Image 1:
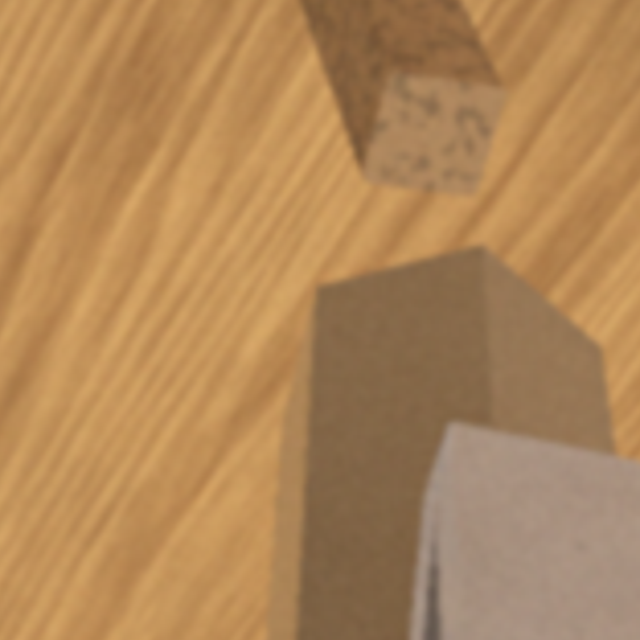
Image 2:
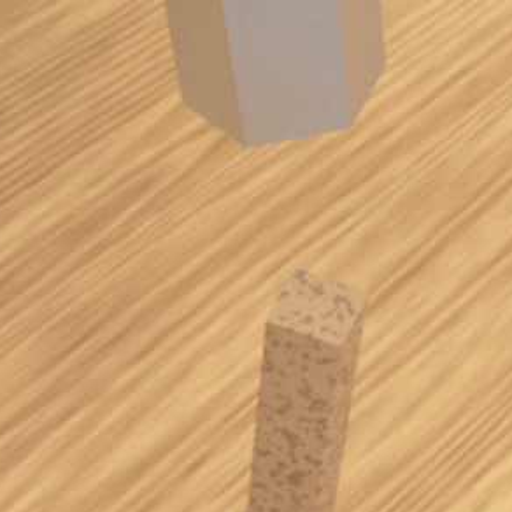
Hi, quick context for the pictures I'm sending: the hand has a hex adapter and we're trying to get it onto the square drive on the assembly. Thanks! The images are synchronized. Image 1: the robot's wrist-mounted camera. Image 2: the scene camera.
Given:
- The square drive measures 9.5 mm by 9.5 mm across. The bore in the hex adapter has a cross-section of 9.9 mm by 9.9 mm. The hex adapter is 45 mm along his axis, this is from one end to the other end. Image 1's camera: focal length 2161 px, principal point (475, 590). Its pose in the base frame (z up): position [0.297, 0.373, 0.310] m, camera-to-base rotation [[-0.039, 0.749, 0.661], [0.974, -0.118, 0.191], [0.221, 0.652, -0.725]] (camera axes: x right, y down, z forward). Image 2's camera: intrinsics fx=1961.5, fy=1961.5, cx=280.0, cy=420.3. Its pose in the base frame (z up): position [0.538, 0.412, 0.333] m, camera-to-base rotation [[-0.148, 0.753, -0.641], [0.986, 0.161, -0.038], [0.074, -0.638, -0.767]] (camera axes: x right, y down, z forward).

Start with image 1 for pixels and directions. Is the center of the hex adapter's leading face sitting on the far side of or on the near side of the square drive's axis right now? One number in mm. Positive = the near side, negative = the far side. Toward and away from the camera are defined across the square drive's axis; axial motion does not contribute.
2
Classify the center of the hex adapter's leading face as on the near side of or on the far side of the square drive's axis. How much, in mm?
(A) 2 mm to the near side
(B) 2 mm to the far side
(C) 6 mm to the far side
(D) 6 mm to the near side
A
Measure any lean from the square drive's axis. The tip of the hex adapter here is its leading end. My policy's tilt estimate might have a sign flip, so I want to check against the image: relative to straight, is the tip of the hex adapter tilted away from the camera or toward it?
The tip is tilted away from the camera.
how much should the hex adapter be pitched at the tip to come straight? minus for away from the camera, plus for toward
+6°
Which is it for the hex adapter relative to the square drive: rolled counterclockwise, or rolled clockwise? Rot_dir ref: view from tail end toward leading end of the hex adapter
counterclockwise
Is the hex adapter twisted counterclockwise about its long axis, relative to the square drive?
yes
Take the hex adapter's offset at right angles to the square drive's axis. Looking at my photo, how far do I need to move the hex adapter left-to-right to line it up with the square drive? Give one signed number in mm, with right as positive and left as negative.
+6 mm
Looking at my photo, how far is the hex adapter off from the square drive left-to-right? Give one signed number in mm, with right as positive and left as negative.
-6 mm
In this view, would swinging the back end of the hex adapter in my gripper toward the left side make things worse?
Yes
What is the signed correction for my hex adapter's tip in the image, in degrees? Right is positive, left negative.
-10°
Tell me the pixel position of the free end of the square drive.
(434, 135)
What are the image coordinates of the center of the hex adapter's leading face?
(439, 383)
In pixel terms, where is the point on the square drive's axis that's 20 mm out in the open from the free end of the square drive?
(493, 279)
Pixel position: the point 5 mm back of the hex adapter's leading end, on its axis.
(440, 427)
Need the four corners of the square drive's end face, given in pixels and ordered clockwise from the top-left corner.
(389, 71), (509, 88), (475, 197), (360, 182)
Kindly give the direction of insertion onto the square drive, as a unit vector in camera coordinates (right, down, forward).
[-0.22, -0.65, 0.73]
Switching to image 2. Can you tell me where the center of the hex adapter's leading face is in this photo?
(284, 86)
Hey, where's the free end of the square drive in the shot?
(317, 306)
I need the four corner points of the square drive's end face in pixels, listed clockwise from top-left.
(295, 267), (369, 292), (341, 347), (264, 320)
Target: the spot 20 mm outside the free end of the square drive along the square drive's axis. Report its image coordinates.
(334, 180)
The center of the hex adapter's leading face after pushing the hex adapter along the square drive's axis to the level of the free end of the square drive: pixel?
(264, 296)
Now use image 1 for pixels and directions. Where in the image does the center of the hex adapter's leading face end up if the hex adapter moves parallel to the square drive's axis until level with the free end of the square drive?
(351, 139)
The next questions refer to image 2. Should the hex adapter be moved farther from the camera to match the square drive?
No
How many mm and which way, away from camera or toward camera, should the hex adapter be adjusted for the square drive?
1 mm toward the camera.
